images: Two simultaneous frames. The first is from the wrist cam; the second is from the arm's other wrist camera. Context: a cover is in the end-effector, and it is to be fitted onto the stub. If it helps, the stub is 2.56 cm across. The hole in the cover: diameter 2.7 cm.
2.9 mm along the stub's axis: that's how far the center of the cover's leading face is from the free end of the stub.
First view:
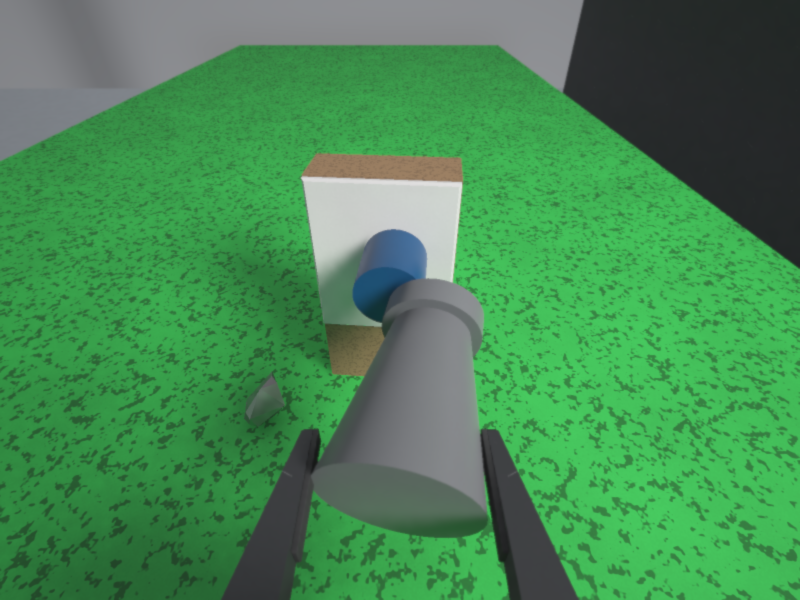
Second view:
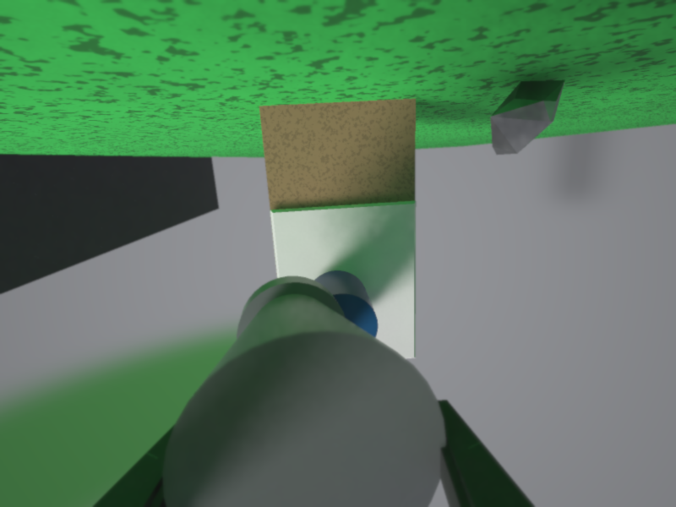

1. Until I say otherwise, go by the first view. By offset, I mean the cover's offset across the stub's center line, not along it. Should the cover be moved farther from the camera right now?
No
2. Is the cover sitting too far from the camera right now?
Yes
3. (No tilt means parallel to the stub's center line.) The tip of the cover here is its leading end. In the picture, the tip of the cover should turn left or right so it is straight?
left
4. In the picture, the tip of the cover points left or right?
right
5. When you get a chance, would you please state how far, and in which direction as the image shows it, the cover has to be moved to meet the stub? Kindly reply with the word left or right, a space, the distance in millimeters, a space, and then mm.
left 17 mm
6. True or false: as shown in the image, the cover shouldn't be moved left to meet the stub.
False
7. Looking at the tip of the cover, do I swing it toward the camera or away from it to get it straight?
Away
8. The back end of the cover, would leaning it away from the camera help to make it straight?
No
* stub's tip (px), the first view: (388, 297)
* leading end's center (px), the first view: (435, 314)
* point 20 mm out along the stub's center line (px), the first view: (381, 336)
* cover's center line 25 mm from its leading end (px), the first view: (423, 372)
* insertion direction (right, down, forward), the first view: [0.09, -0.62, 0.78]
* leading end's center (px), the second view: (291, 325)
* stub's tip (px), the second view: (341, 328)
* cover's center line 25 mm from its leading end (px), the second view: (297, 357)
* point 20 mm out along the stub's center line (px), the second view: (347, 359)
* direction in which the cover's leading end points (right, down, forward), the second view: [-0.18, -0.14, 0.97]
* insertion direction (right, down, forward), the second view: [-0.07, -0.26, 0.96]
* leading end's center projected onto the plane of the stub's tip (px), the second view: (292, 321)
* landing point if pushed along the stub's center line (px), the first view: (435, 308)
